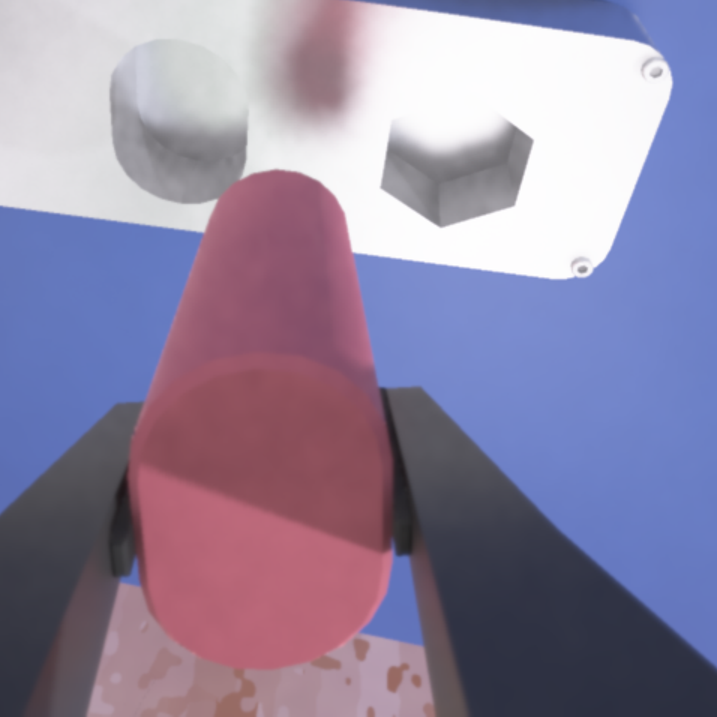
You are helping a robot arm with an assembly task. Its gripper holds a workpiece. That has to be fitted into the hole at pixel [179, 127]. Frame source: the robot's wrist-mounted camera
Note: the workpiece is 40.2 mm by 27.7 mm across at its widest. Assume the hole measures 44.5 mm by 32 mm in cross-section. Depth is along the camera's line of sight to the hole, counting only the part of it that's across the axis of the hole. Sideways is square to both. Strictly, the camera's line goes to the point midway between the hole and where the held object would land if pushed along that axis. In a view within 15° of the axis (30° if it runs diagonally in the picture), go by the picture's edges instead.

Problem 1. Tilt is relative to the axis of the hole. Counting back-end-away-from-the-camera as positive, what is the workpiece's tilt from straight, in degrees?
-20 degrees
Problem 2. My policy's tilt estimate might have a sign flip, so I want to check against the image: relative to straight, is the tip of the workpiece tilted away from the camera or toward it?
The tip is tilted away from the camera.
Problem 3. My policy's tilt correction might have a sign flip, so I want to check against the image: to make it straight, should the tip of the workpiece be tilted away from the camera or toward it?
The tip should be tilted toward the camera.
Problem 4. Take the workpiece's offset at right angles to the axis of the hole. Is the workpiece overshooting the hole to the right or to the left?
right
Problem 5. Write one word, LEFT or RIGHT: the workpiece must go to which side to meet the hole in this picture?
LEFT
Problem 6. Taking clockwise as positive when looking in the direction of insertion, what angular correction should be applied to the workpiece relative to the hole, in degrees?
8°
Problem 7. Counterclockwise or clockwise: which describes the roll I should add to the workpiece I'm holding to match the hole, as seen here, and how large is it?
Clockwise, 8°.
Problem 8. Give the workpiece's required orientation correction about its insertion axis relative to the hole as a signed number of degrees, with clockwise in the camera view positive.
8°
